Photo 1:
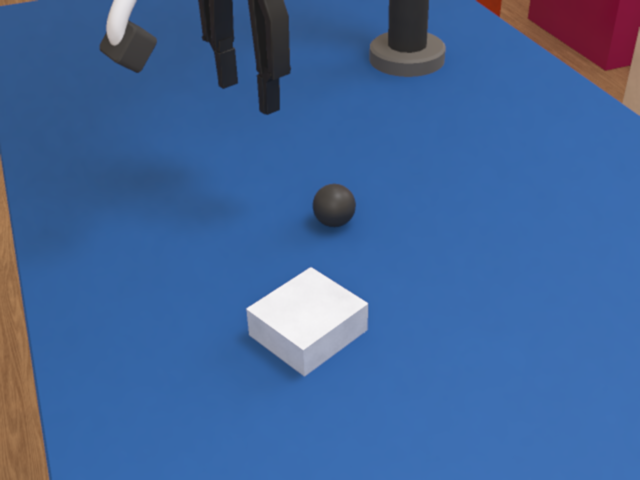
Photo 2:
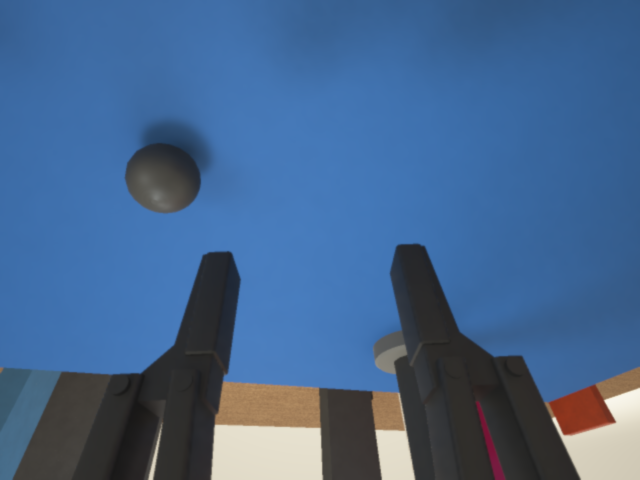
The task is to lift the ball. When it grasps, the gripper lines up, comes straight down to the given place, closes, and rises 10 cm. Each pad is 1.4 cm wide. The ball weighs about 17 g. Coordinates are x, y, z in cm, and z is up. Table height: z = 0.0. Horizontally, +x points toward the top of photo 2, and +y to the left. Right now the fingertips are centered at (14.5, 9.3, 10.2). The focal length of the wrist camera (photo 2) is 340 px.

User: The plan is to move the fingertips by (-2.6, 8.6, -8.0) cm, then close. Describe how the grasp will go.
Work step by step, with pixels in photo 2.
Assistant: Open fingertips: (106, 183) and (203, 179)
Their height above the table: 2.2 cm
Way in: clear.
The fingers overlap it by 1.6 cm from their tips.
Width at the pads: 3.7 cm
Once gripped, the pads press on it about 10° from head-on.
Weight: about 17 g
Center of mass: (164, 178), 0.1 cm horizontally from the middle of where it's gripped
The pads can hold that.
Answer: It's held firmly, and lifts cleanly.
